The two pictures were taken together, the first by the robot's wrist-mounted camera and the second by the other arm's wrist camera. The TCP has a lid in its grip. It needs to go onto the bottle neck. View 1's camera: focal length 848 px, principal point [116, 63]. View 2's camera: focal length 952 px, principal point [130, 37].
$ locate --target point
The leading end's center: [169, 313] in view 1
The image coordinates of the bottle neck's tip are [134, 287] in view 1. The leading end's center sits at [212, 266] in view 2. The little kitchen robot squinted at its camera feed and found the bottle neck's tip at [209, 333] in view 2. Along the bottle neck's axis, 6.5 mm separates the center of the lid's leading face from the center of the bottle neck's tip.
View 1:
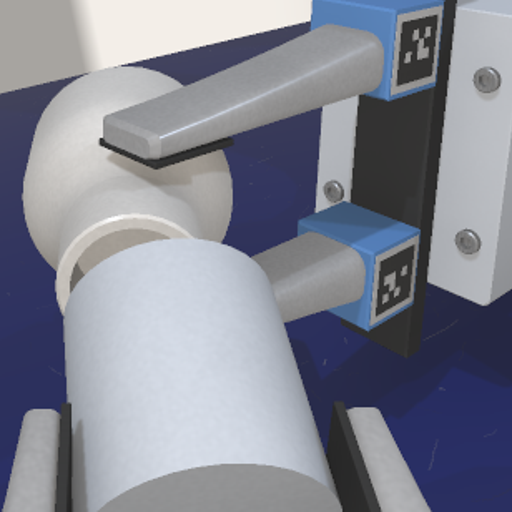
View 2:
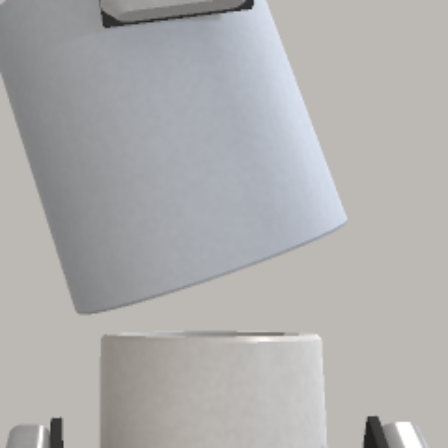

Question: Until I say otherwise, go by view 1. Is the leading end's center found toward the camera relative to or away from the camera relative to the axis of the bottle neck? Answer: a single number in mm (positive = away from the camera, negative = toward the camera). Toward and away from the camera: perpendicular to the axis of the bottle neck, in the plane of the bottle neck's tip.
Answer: 0.6
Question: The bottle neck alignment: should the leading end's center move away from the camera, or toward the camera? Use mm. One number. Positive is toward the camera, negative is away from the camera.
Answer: 0.6
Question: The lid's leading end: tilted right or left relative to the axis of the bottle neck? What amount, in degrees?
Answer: Left, 2.3 degrees
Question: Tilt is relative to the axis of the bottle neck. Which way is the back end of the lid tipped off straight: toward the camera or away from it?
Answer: The back end is tipped away from the camera.
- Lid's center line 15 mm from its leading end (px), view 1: [186, 412]
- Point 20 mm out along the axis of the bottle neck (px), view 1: [140, 373]
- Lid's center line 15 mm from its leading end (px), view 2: [163, 124]
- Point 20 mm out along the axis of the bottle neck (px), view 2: [205, 139]
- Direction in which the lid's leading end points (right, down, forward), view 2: [0.32, 0.93, -0.18]
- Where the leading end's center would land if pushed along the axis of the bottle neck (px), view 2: [213, 335]
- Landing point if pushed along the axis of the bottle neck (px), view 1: [165, 288]
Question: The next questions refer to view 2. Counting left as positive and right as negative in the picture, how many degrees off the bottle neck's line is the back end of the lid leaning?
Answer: 18.0°
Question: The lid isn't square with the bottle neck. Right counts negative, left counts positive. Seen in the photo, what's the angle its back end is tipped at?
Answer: 18.0°
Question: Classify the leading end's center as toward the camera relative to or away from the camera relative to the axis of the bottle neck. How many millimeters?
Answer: Toward, 4.4 mm
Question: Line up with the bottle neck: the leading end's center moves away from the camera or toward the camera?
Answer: Away
